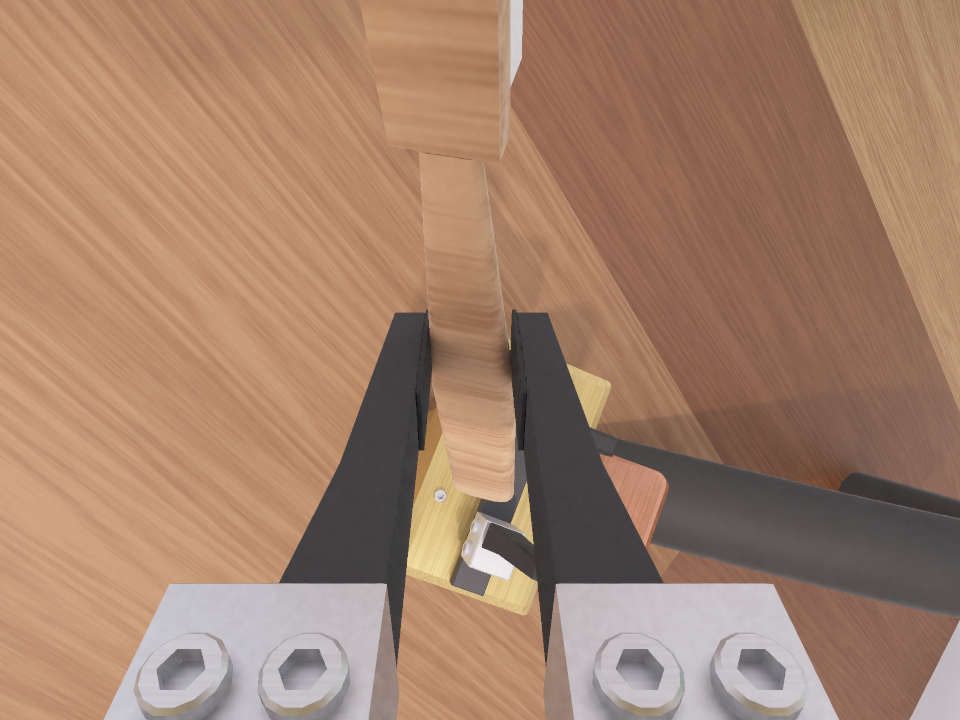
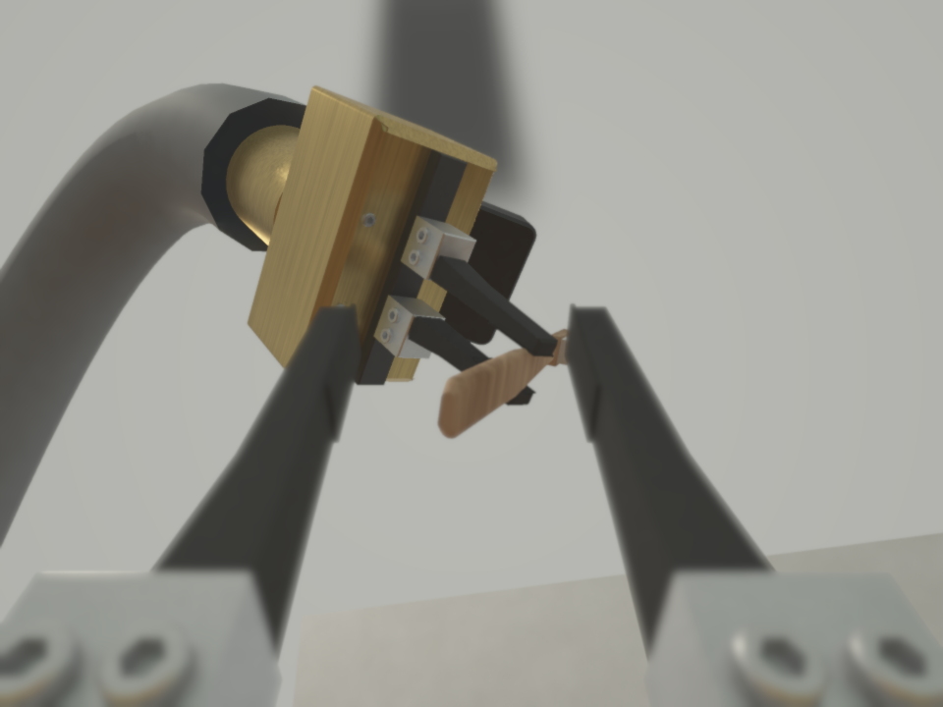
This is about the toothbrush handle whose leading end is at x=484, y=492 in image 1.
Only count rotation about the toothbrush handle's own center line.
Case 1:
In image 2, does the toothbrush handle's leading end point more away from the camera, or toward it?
Toward
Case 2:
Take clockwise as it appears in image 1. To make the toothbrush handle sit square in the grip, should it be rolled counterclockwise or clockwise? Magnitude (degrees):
Counterclockwise, 16°
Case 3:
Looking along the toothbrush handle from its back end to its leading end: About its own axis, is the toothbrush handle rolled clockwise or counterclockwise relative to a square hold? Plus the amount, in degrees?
Clockwise, 16°
